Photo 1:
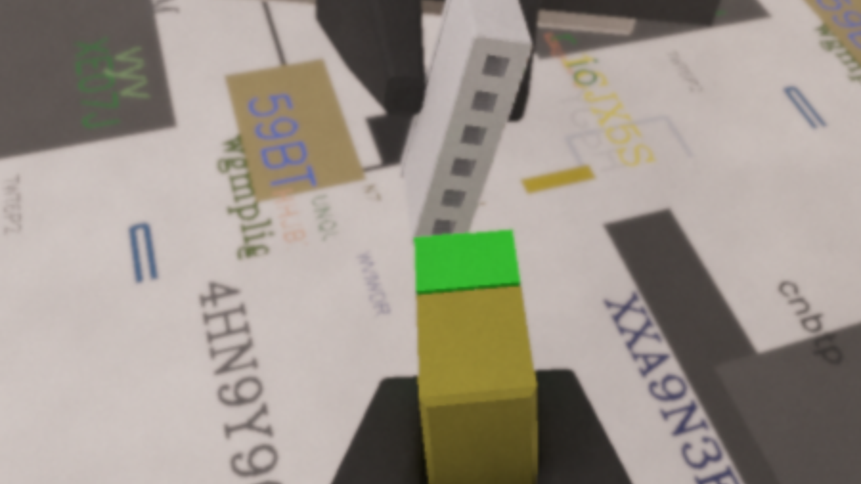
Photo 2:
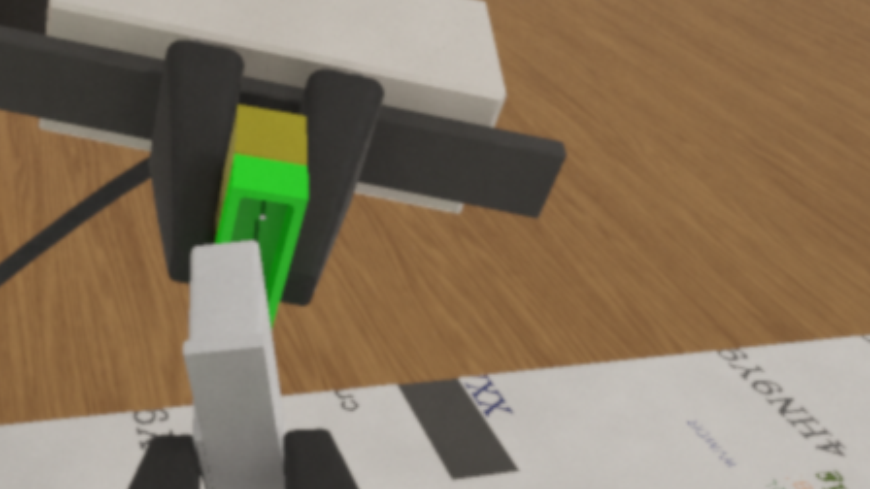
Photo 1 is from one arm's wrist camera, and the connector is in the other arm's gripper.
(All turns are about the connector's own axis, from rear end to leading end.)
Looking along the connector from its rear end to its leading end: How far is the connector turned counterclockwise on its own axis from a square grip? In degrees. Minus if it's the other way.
5

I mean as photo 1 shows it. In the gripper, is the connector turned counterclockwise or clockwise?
Clockwise
